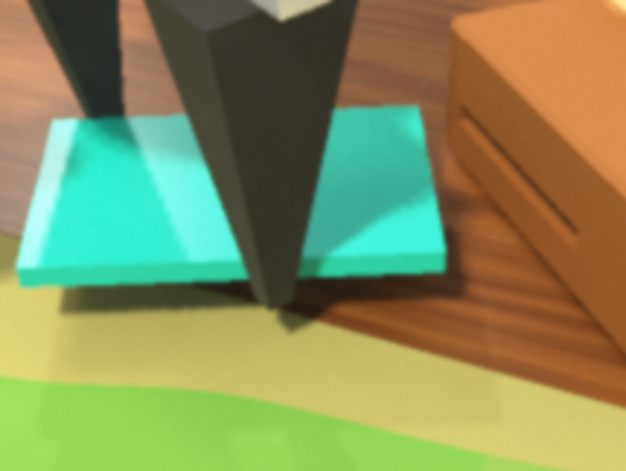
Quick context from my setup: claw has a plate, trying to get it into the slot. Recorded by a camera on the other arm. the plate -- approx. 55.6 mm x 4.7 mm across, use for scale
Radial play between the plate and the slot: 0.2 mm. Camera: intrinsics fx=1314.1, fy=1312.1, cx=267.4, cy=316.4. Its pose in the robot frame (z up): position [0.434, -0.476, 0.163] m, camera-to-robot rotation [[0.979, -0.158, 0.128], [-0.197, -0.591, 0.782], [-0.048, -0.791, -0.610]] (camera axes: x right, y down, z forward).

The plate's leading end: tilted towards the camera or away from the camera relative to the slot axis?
towards
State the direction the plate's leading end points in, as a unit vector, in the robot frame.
[0.98, -0.20, 0.00]
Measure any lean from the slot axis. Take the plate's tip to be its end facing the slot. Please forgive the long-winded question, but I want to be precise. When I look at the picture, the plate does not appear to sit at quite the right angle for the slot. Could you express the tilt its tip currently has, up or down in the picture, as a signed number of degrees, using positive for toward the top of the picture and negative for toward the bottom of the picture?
-9.8°
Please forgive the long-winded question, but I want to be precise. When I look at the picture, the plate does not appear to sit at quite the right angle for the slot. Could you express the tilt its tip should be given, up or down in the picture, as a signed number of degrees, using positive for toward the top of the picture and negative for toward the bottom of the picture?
+9.8°
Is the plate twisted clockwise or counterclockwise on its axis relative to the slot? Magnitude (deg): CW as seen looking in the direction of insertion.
1.1° clockwise
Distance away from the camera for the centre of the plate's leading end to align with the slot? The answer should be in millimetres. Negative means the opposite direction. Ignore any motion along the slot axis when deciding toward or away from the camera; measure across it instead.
0.7
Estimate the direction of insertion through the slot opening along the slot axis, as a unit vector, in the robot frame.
[0.99, 0.10, 0.00]
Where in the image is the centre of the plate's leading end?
(430, 182)
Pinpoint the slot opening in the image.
(512, 170)
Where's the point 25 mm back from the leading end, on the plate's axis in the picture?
(309, 187)
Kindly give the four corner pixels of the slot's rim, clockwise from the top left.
(458, 100), (577, 229), (575, 251), (457, 120)
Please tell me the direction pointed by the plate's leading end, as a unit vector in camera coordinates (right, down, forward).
[1.00, -0.04, -0.03]
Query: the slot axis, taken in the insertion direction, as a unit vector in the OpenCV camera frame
[0.95, -0.22, 0.21]
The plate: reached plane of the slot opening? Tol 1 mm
no
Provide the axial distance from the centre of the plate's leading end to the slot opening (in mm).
18.5
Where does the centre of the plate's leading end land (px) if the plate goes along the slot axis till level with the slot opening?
(512, 164)
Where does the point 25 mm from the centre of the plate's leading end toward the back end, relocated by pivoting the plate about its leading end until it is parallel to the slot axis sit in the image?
(316, 206)
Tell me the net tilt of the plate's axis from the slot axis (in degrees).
17.3
